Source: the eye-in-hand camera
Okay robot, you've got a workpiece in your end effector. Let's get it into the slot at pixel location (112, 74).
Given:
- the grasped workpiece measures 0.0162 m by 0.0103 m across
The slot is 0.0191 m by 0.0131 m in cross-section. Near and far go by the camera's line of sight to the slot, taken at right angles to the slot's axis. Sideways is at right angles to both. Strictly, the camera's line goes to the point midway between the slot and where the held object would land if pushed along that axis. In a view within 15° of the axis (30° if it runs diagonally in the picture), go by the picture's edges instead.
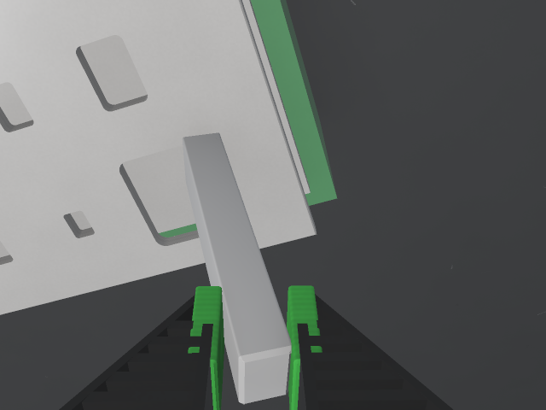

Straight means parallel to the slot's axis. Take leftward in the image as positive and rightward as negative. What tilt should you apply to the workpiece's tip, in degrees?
-16°

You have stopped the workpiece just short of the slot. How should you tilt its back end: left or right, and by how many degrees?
Left, 16°

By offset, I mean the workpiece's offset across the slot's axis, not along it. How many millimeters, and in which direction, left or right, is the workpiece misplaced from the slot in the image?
29.3 mm, right

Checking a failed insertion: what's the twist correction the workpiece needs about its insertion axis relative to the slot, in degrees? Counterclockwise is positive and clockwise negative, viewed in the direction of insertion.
18°

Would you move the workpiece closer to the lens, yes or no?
Yes

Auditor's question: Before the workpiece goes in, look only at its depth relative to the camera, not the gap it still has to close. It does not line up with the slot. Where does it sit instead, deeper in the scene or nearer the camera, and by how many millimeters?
Deeper in the scene, 12.8 mm

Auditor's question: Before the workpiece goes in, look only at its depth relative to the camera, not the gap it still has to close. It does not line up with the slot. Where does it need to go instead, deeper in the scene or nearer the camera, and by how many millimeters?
Nearer the camera, 12.8 mm

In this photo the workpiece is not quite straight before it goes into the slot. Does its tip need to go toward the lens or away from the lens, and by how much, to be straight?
Away from the lens, 2°

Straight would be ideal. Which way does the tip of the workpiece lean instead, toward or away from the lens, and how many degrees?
Toward the lens, 2°
